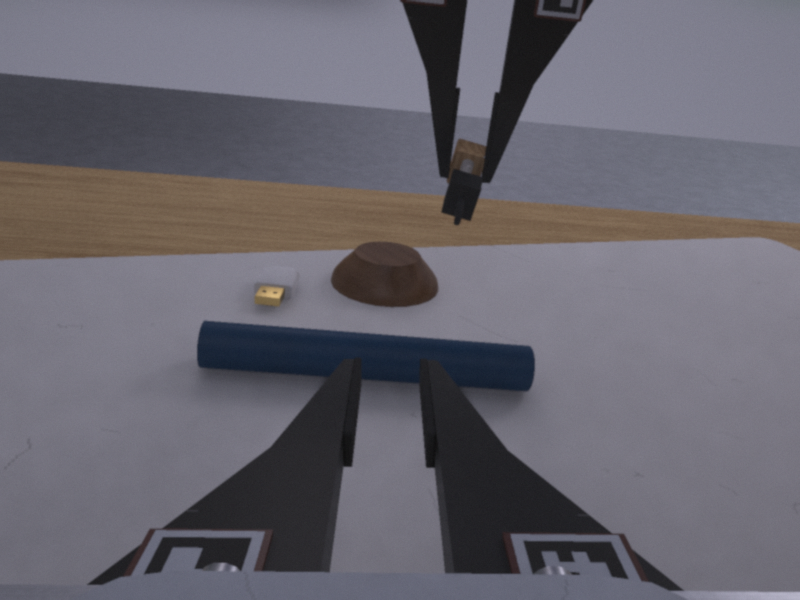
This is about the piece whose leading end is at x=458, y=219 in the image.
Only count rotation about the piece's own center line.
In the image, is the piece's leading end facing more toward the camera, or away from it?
toward
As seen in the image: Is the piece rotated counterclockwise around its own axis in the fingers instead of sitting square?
no
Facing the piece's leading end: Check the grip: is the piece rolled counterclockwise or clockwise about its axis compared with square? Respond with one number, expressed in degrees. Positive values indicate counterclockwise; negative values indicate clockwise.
-9
